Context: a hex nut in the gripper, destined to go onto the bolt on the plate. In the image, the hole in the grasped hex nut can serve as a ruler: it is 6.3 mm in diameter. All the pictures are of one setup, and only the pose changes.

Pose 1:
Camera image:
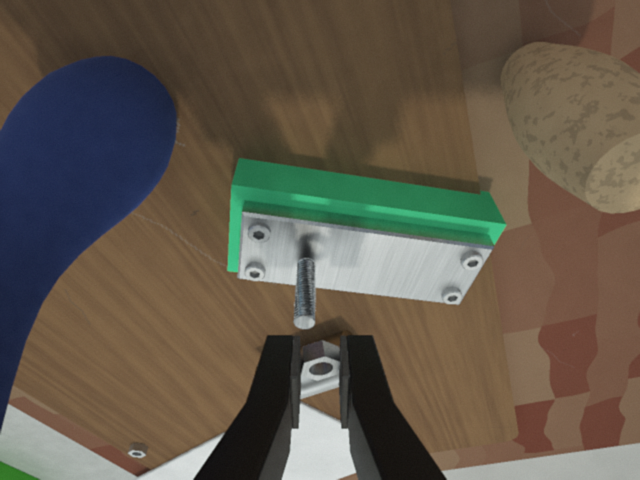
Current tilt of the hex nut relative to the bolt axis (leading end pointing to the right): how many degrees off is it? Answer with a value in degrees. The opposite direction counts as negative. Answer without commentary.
-7

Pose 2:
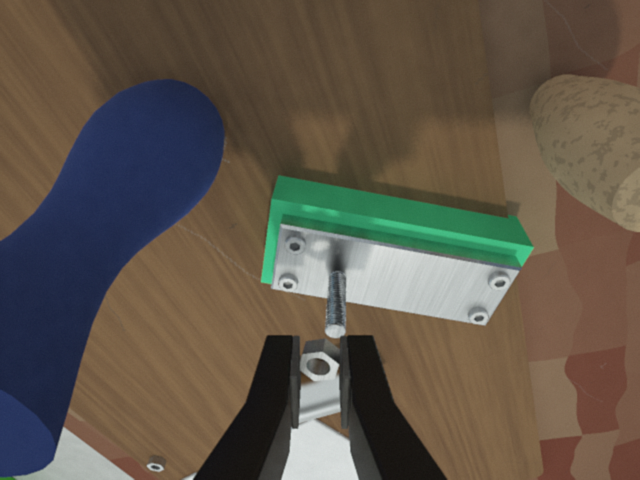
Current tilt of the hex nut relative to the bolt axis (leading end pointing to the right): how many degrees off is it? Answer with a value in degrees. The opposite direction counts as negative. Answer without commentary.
7

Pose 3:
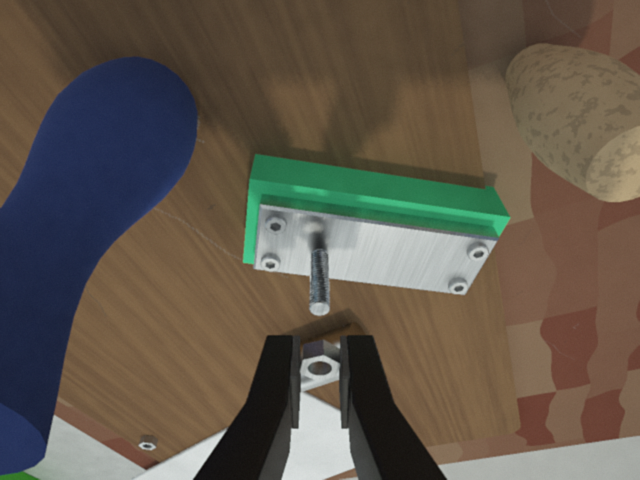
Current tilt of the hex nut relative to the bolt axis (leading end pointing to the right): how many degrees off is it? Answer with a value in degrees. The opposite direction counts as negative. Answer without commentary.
0

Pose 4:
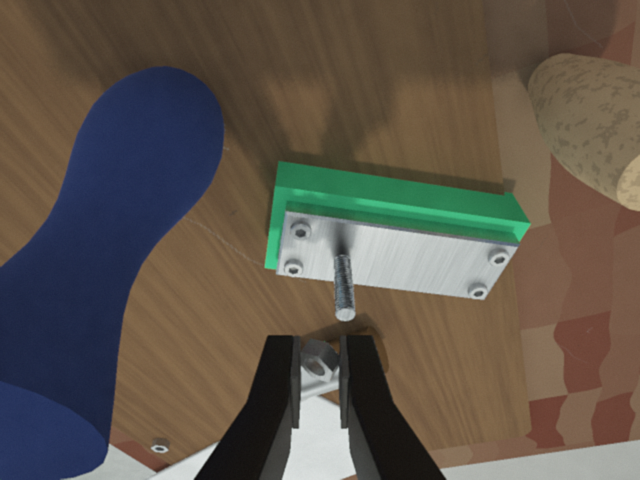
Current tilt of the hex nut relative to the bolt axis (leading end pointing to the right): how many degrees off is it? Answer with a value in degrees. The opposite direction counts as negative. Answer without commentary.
31
